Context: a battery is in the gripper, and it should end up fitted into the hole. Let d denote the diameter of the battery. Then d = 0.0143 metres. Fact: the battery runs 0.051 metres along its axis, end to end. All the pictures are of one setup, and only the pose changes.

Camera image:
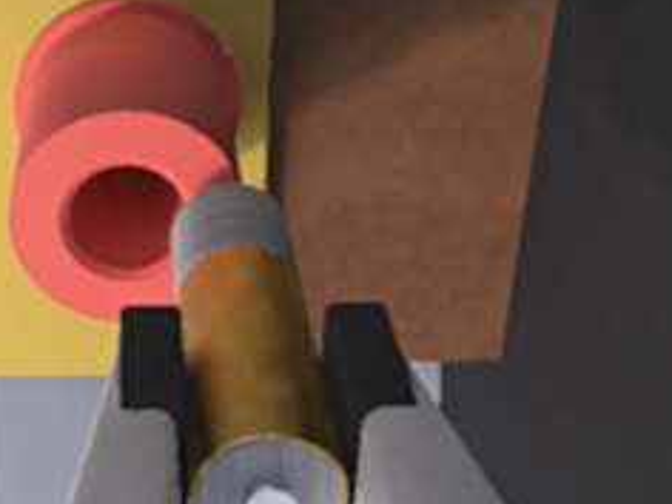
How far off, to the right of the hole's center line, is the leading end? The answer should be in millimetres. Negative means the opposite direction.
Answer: 13
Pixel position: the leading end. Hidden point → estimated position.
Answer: (229, 233)

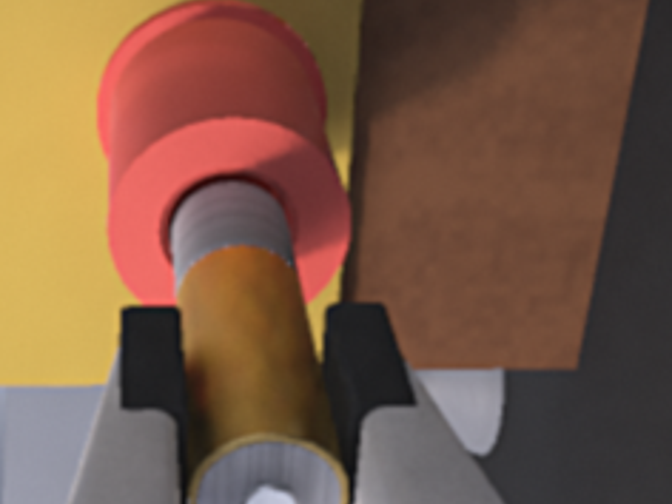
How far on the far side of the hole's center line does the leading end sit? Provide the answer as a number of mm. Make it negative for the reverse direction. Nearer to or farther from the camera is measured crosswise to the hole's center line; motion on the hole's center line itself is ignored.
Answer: 0
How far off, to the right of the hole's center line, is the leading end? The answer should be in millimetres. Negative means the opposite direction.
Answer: 0
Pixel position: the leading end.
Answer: (229, 233)

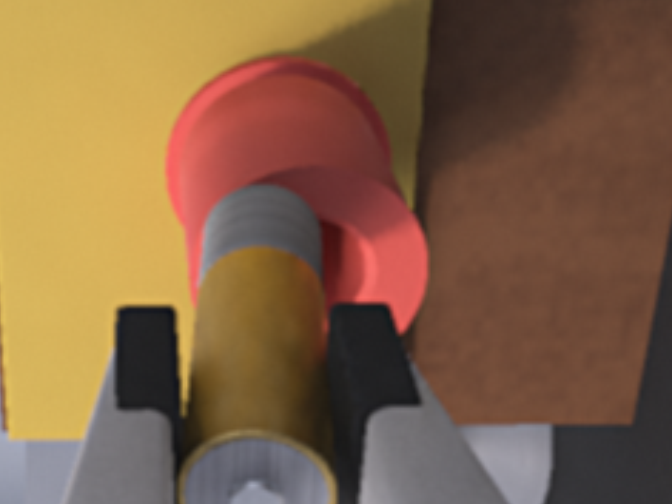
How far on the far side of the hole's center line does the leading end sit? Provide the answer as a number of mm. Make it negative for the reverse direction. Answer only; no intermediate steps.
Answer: -7
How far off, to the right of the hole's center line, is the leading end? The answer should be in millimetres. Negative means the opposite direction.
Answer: -4
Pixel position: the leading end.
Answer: (261, 235)

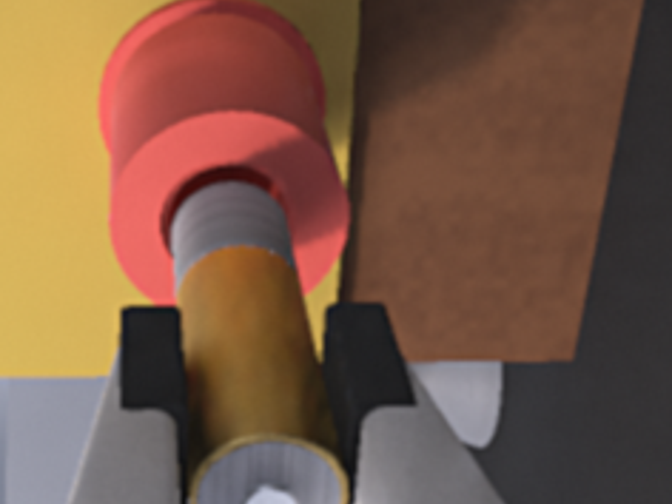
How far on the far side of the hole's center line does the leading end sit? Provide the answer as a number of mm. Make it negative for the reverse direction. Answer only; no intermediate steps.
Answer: 0
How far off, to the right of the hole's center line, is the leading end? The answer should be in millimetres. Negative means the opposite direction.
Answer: 0
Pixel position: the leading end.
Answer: (229, 233)
